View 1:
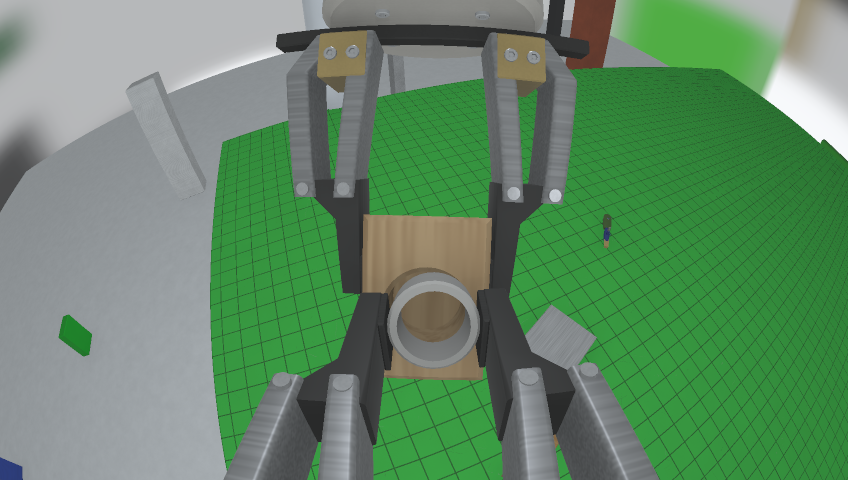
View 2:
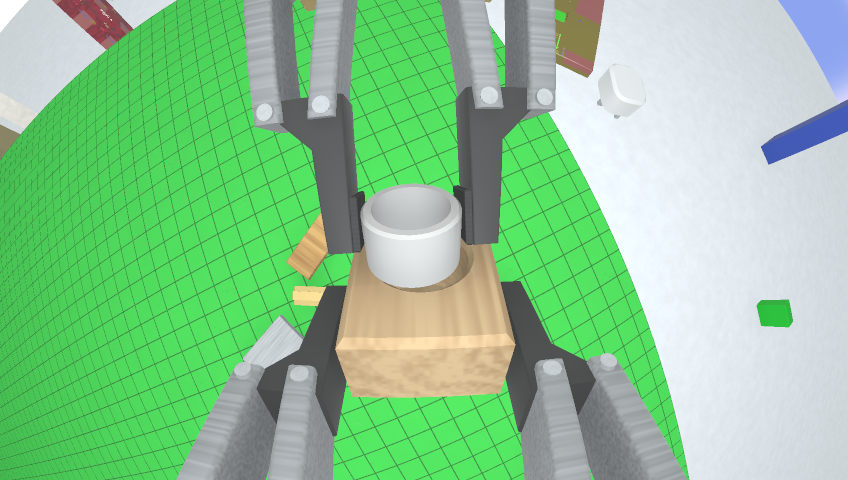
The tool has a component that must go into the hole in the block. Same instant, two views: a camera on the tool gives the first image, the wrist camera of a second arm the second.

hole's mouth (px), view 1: (426, 312)
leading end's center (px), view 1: (433, 312)
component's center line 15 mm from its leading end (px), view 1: (433, 325)
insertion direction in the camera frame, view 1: [0.02, -0.06, 1.00]
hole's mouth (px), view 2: (421, 254)
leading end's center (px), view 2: (413, 255)
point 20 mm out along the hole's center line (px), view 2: (420, 197)
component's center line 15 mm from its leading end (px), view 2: (411, 212)
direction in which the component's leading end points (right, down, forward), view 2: [0.02, 0.79, 0.61]
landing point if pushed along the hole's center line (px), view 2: (413, 255)
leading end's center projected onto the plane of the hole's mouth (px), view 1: (433, 312)
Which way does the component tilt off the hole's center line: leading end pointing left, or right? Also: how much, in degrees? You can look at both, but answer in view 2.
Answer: 0 degrees
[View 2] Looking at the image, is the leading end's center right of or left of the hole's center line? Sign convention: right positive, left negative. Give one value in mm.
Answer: -2
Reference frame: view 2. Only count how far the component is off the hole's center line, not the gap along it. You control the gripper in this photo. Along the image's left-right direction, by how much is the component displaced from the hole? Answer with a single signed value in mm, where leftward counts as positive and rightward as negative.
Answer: +2 mm
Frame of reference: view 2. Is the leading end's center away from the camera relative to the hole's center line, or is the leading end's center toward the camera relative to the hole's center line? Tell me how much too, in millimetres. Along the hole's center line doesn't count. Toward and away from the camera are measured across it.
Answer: 0 mm
